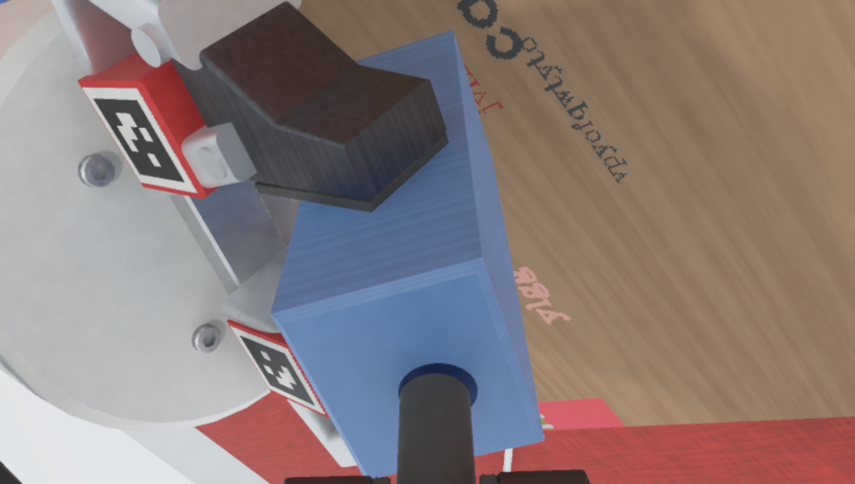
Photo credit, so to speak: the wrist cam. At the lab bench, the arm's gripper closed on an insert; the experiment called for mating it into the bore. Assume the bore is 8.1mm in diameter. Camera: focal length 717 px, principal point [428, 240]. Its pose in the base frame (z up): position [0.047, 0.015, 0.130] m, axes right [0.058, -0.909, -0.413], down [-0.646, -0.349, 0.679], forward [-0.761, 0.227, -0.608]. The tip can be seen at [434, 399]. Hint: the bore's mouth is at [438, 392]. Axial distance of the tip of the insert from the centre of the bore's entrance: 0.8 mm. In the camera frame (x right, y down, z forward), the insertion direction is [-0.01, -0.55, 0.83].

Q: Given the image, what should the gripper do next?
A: It's lined up and straight, so slide it straight in.
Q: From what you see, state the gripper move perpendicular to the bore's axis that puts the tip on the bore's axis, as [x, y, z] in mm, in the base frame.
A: [0.1, -0.3, -0.2]
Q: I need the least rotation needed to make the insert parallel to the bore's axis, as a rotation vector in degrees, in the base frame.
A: [0, 0, 0]
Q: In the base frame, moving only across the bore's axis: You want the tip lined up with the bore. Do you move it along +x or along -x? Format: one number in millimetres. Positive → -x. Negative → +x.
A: 0
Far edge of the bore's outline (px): [438, 420]
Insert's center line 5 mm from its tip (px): [435, 438]
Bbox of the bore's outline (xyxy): [398, 363, 477, 419]
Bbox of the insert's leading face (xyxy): [399, 373, 469, 423]
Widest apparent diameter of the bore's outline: 79 px
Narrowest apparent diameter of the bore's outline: 57 px
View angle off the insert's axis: 46°
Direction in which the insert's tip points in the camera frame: [0.00, -0.55, 0.83]
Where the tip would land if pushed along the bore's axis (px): [434, 392]
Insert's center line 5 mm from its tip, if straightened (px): [435, 438]
